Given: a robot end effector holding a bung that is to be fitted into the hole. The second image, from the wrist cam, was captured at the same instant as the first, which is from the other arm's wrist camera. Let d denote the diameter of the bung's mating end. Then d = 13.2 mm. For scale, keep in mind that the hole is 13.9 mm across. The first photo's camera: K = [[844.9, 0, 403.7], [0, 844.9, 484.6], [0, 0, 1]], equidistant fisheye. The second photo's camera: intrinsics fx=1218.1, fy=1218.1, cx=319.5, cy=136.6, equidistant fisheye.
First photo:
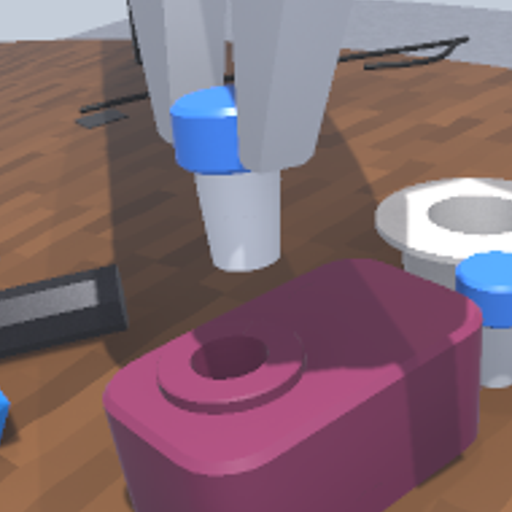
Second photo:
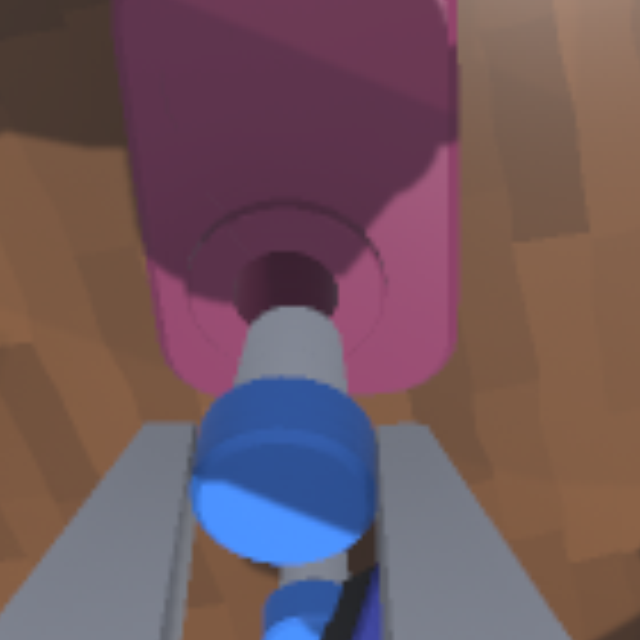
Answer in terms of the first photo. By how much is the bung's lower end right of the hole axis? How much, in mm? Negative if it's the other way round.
5.3
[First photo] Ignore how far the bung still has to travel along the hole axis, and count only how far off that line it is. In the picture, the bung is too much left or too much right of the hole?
Too much right
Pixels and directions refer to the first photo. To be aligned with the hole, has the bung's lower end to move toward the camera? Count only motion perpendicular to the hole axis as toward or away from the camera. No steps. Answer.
yes
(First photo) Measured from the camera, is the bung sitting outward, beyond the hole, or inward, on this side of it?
Outward
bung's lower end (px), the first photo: (246, 257)
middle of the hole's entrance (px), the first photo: (229, 356)
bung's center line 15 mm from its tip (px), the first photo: (237, 170)
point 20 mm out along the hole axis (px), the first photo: (212, 252)
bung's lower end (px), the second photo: (293, 345)
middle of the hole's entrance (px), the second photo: (285, 295)
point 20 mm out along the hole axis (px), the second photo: (281, 394)
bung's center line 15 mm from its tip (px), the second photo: (288, 428)
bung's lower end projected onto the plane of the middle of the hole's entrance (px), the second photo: (296, 261)
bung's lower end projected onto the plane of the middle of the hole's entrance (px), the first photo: (259, 347)
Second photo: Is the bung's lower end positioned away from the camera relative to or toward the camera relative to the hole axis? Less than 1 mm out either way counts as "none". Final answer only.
toward
